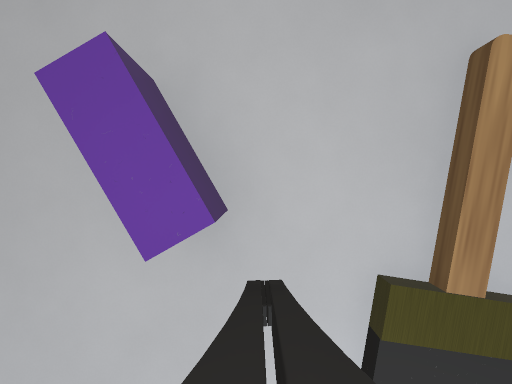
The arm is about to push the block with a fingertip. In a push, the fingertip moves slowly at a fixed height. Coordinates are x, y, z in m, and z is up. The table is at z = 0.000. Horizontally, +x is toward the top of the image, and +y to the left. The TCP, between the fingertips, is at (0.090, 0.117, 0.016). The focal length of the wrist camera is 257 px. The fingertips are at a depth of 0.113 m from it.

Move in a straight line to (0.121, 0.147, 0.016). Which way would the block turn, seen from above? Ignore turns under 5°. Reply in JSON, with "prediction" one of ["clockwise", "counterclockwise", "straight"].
{"prediction": "straight"}

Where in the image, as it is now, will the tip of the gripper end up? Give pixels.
(196, 217)

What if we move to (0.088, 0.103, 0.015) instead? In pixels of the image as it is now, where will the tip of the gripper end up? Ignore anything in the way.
(296, 291)
